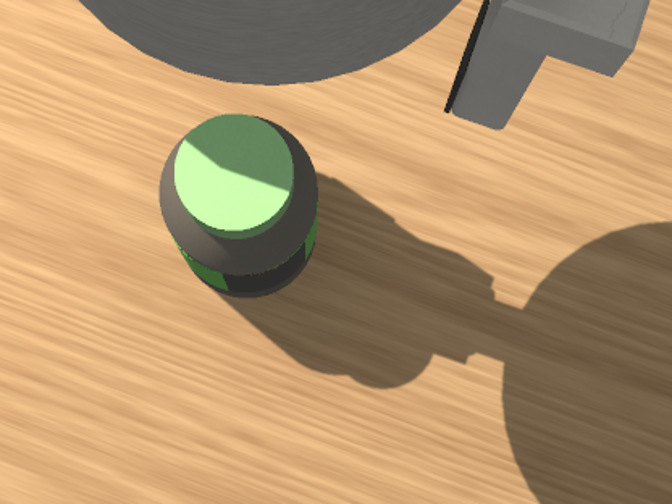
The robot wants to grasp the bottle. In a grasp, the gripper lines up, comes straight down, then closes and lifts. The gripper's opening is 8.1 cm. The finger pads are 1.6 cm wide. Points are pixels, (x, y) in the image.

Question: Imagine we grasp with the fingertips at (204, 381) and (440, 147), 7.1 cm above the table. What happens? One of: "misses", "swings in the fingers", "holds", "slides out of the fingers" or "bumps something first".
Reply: misses
